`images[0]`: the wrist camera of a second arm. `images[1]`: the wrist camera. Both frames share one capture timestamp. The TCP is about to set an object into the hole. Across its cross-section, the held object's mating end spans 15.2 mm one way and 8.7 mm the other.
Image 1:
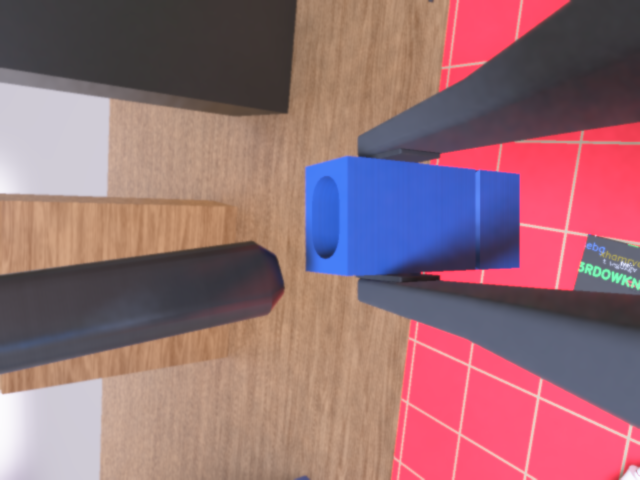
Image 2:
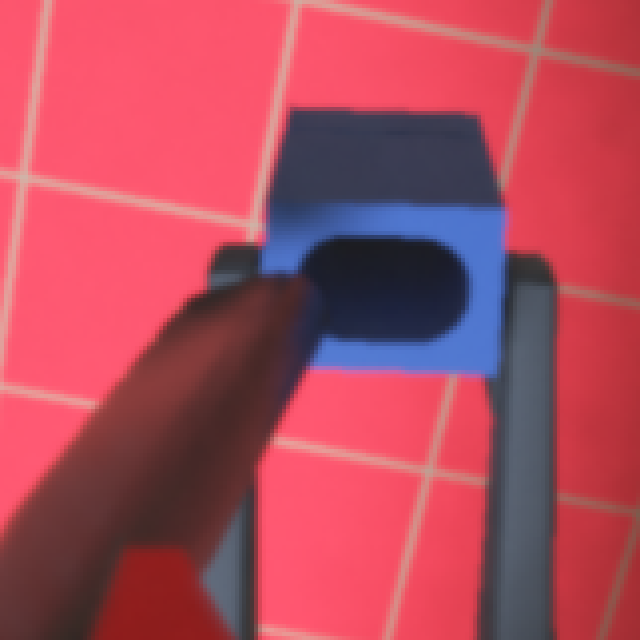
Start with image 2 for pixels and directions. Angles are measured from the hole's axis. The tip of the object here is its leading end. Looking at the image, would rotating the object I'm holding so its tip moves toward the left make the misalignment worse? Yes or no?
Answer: No
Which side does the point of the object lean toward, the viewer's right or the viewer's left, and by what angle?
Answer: The viewer's right, 7°
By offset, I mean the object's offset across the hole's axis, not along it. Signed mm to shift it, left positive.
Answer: -11.8 mm
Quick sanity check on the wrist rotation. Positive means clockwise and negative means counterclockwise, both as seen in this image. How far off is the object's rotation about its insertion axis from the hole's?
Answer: -20°
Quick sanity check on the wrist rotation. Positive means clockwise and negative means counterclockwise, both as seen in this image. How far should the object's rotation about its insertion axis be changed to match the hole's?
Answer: 20°
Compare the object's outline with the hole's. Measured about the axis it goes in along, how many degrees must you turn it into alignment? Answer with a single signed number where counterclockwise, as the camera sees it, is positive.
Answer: -20 degrees
